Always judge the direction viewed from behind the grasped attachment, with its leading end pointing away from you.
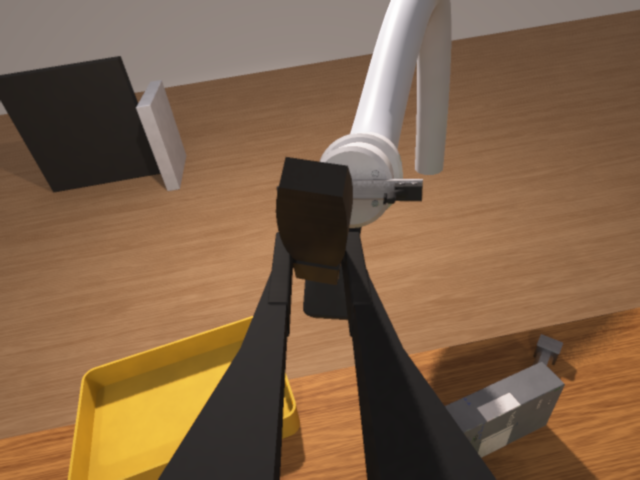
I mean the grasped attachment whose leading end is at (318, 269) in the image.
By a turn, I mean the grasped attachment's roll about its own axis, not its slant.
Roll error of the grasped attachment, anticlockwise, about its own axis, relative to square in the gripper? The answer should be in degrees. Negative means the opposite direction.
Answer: -10.5

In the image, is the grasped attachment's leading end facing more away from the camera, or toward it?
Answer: Away
